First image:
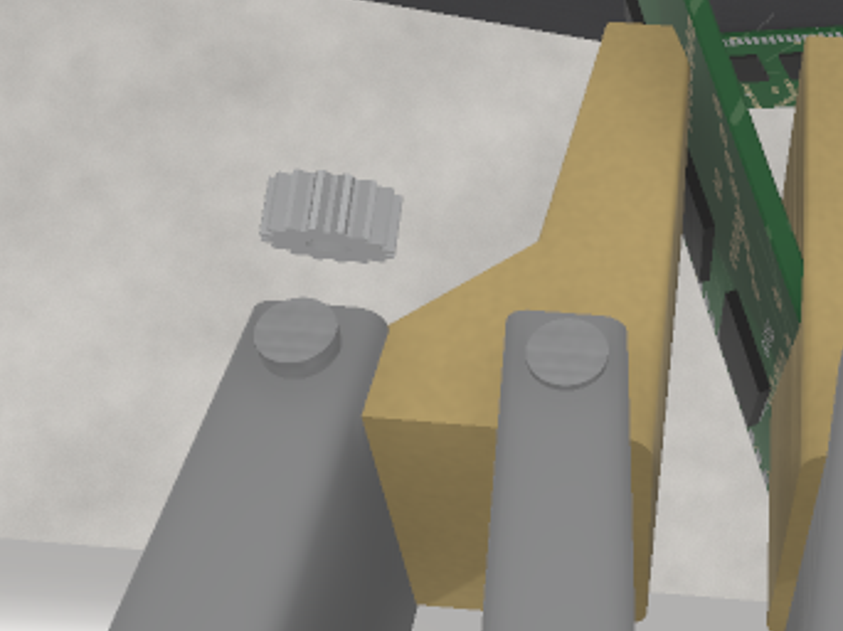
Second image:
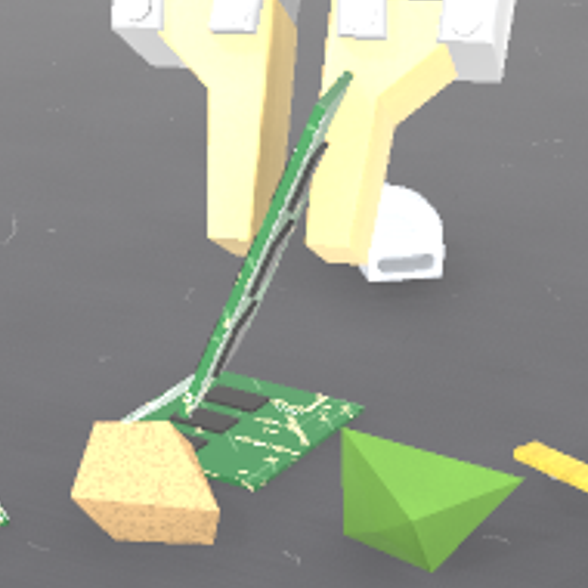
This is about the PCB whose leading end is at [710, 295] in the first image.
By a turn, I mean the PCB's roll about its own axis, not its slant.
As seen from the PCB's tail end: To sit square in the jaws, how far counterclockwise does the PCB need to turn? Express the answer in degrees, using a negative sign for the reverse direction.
-22
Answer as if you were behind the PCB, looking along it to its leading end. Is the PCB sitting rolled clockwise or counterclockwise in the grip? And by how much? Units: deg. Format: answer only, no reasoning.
counterclockwise, 22°
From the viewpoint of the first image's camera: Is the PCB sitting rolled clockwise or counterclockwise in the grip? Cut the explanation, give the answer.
counterclockwise
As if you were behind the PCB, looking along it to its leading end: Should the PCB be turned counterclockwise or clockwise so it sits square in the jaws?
clockwise
